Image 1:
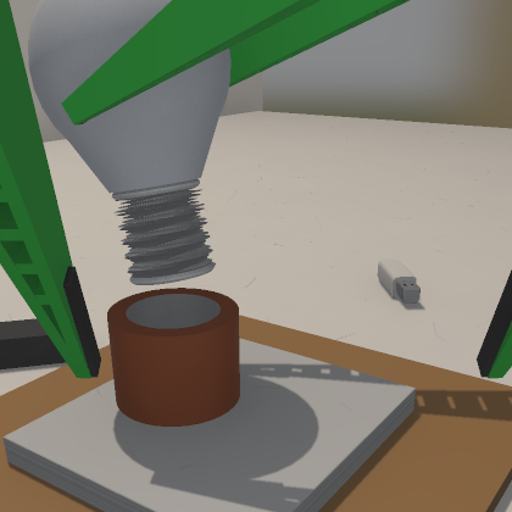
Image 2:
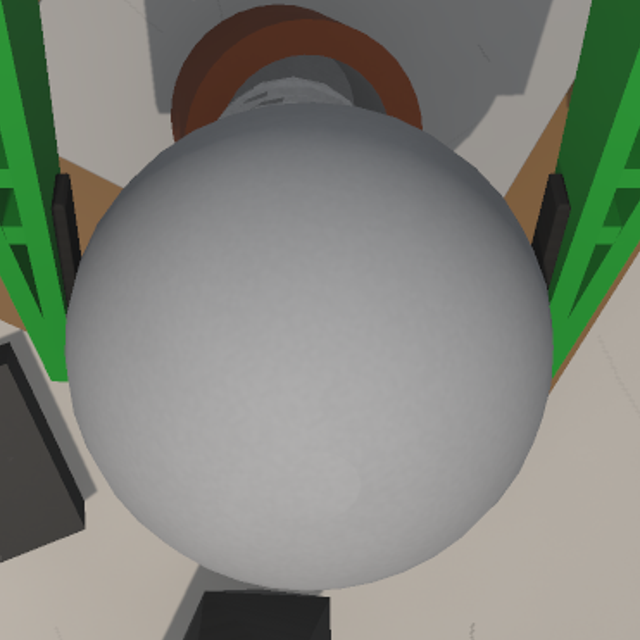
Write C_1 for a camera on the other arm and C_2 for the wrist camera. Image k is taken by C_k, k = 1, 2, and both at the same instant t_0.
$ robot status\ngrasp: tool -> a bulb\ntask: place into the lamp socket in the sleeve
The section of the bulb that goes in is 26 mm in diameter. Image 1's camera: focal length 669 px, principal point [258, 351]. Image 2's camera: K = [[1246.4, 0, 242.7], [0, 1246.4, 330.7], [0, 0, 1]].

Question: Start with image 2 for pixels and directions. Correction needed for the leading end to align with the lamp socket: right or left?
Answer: right
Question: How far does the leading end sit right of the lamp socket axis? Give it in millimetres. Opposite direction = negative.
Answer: -4.0
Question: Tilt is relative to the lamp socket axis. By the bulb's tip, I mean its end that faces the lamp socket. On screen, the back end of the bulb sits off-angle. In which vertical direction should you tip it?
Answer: Up
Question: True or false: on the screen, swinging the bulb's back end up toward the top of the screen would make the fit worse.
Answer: False
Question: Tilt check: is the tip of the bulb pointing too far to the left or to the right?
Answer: right
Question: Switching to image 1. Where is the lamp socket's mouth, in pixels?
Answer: [173, 310]
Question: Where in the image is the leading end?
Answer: [173, 275]
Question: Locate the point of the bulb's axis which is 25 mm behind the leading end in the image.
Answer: [156, 188]
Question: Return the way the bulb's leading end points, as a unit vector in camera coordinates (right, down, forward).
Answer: [0.15, 0.95, 0.28]
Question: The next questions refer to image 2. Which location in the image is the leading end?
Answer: [289, 158]
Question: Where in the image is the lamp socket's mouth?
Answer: [305, 143]
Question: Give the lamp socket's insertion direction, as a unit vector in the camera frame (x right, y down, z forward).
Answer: [-0.13, -0.33, 0.94]
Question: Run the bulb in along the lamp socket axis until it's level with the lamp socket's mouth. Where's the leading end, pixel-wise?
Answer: [279, 146]
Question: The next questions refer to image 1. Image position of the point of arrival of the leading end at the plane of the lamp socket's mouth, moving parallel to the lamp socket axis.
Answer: [174, 305]
